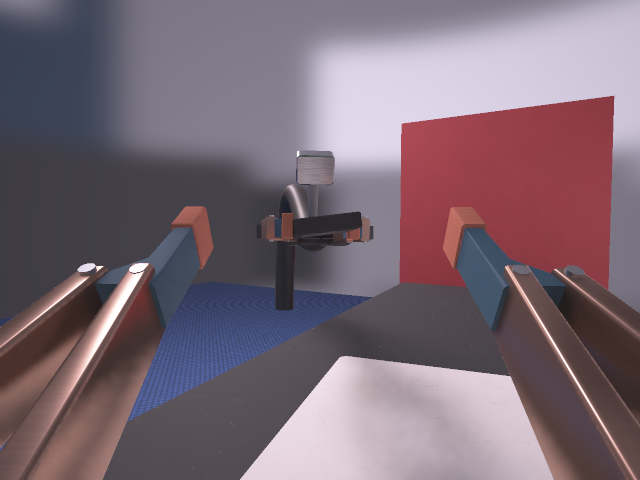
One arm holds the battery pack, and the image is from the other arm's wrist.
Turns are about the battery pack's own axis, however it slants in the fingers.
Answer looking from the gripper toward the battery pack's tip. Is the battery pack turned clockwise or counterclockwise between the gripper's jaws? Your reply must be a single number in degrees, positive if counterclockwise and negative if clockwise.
-8

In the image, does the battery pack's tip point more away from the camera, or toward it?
Toward

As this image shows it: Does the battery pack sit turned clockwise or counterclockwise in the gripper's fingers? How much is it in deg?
8 deg counterclockwise

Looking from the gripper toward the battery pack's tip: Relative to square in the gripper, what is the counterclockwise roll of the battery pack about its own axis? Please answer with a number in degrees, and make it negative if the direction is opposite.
-8
